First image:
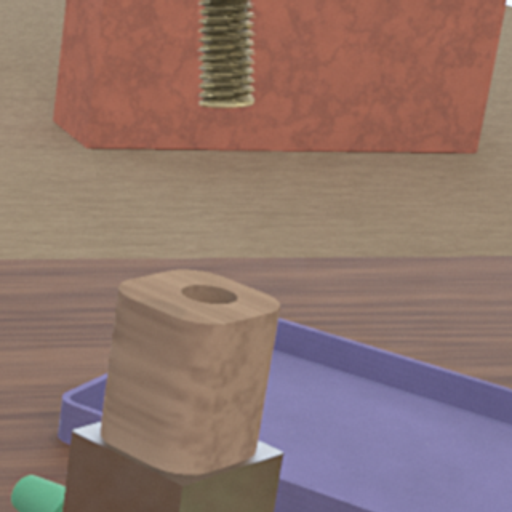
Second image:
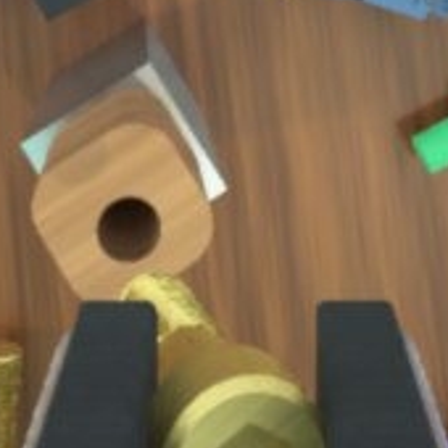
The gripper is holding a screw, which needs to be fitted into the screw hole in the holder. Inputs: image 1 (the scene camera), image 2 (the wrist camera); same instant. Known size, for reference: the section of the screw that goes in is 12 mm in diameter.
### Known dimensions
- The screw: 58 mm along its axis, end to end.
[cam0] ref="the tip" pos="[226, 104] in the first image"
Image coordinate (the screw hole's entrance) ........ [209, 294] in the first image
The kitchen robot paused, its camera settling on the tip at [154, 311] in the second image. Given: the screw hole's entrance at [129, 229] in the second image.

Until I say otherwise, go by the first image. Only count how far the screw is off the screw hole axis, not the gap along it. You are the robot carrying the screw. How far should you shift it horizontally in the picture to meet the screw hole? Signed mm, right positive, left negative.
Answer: +2.3 mm
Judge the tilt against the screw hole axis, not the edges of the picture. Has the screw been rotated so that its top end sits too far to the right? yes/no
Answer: no
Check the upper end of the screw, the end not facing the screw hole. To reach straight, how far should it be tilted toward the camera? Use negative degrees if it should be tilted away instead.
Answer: 6°
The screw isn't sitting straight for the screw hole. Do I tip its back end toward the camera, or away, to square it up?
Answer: Toward
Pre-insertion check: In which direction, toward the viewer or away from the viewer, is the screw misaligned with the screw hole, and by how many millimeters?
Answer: Away from the viewer, 3.3 mm
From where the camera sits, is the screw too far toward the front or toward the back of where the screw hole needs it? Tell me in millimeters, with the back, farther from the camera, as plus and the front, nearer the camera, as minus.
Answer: +3.3 mm
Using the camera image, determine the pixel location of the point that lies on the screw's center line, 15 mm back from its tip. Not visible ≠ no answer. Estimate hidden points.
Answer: [226, 32]
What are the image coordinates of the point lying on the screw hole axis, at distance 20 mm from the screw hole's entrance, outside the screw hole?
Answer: [222, 206]
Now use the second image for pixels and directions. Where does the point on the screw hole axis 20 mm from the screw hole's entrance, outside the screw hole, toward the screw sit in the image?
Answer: [128, 267]
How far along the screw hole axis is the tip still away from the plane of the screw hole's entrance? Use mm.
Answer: 41.3 mm
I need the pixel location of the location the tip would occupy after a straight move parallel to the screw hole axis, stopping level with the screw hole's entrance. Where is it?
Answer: [149, 223]
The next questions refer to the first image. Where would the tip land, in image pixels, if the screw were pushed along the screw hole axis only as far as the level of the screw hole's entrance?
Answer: [199, 288]
